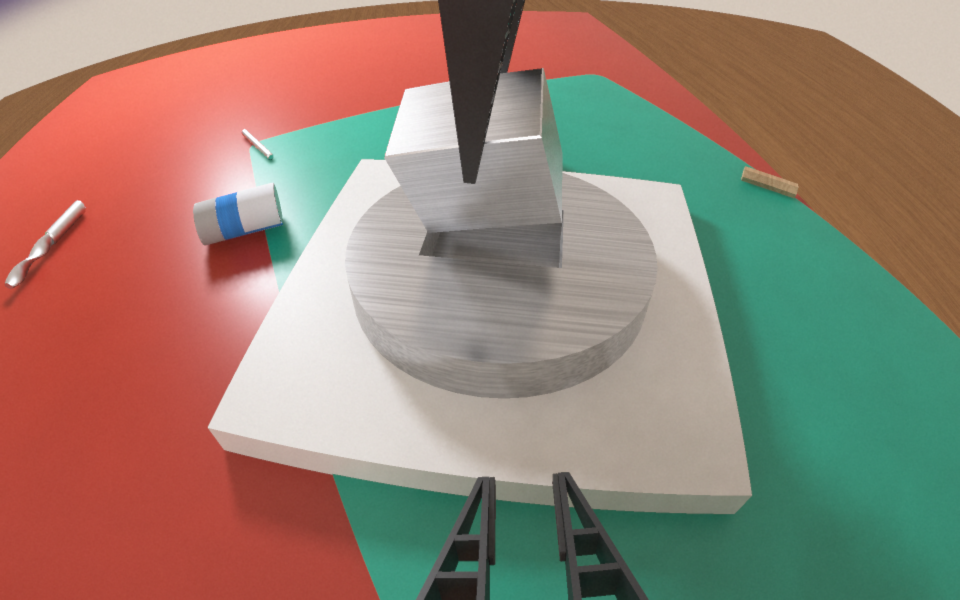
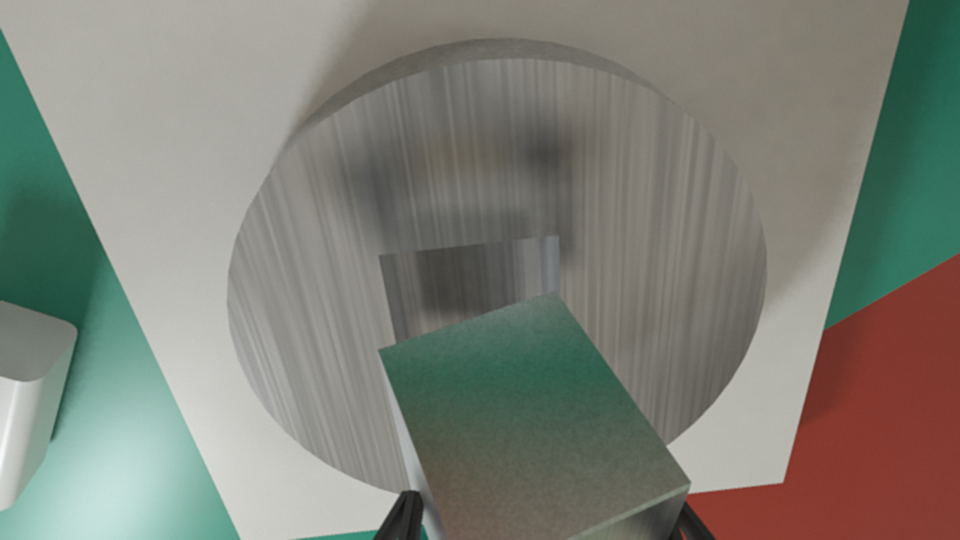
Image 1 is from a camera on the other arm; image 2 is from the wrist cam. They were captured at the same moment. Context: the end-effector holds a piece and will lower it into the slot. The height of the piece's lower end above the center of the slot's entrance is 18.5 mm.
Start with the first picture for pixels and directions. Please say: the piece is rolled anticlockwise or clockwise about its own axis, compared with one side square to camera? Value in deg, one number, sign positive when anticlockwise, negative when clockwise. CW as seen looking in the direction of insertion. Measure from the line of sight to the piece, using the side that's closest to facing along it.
-19.9

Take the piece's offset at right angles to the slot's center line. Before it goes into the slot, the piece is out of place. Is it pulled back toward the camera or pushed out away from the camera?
Pushed out

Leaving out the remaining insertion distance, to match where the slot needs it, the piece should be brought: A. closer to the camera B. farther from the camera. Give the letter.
A

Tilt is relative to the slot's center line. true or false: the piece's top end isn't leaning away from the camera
true

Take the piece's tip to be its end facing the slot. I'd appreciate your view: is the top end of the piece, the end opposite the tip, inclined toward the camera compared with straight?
Yes

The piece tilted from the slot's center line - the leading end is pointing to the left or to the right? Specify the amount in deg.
Right, 14.4°

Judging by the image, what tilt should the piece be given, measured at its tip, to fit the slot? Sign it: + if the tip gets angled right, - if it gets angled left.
-14.4°
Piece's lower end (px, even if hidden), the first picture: (497, 192)
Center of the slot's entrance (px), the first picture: (495, 230)
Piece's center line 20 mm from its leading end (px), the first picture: (484, 159)
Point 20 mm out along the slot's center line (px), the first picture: (496, 192)
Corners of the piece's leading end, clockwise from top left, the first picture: (442, 167), (561, 154), (560, 222), (430, 232)
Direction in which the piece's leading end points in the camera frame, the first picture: [0.26, 0.48, 0.84]
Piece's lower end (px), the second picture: (474, 396)
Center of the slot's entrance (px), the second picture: (479, 345)
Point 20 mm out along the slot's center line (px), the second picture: (485, 400)
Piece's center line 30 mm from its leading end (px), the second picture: (531, 514)
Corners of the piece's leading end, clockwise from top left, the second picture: (379, 348), (551, 291), (542, 430), (411, 482)
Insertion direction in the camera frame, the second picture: [-0.07, -0.52, 0.85]
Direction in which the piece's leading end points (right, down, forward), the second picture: [-0.38, -0.63, 0.67]
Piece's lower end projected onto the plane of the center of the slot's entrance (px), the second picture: (469, 346)
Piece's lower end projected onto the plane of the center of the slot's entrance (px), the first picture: (496, 227)

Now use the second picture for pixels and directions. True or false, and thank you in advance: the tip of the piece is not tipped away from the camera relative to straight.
True
